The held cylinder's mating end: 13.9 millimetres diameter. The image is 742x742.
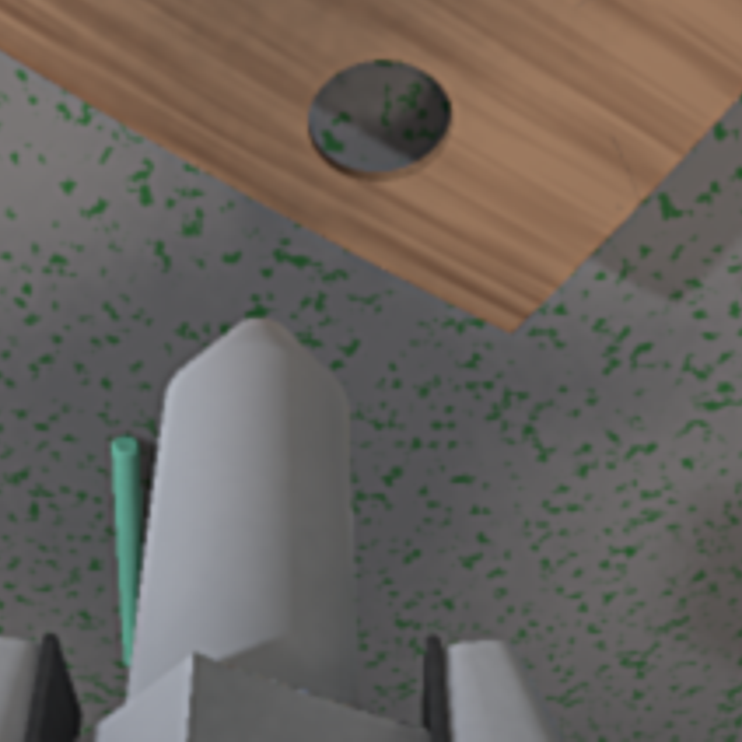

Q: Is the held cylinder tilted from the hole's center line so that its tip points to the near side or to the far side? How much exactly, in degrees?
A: 0°
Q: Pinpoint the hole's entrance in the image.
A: (380, 122)
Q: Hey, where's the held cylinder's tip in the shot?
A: (260, 338)
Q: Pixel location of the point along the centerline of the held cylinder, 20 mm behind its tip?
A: (251, 527)
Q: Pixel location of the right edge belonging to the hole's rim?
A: (453, 120)
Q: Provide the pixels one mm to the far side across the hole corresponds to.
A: 8.2
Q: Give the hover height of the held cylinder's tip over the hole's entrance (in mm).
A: 32
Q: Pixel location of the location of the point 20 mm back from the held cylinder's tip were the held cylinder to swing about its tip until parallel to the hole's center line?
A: (251, 527)
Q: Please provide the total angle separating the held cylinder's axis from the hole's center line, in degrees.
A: 0
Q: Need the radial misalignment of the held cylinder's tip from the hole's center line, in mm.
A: 11
